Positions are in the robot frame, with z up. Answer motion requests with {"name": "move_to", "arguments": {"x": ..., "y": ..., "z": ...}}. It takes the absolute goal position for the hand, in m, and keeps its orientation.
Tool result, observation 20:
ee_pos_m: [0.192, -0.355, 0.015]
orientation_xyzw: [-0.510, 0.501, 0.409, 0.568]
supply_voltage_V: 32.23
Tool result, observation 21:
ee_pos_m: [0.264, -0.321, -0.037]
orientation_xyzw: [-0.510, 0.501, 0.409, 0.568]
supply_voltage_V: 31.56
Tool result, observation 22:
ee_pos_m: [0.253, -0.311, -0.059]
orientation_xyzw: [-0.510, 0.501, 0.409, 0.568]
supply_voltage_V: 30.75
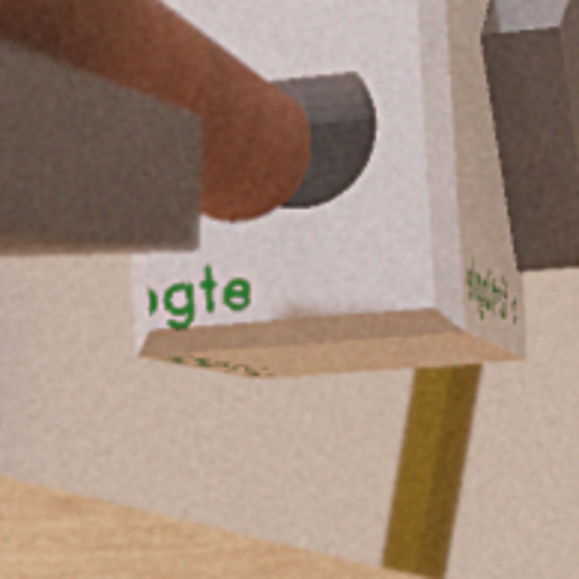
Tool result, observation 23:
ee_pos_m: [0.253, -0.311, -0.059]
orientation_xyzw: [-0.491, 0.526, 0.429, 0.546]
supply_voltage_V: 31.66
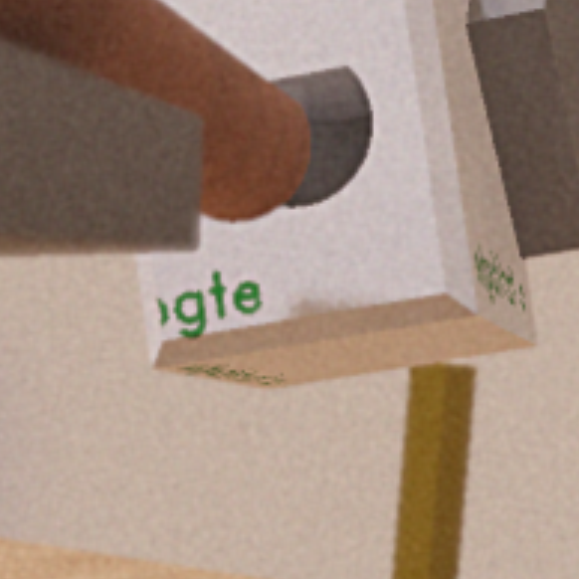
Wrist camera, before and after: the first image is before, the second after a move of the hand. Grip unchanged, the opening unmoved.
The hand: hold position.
{"name": "move_to", "arguments": {"x": 0.253, "y": -0.311, "z": -0.059}}
